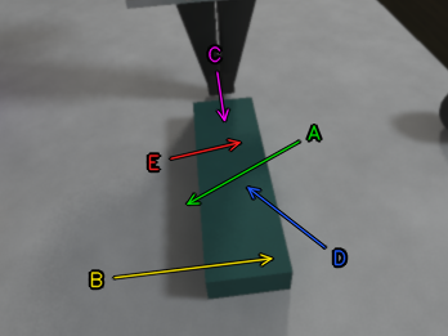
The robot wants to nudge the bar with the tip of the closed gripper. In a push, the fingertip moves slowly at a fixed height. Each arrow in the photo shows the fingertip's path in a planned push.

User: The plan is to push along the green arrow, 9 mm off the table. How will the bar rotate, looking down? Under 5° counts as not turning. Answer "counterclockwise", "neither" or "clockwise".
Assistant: counterclockwise
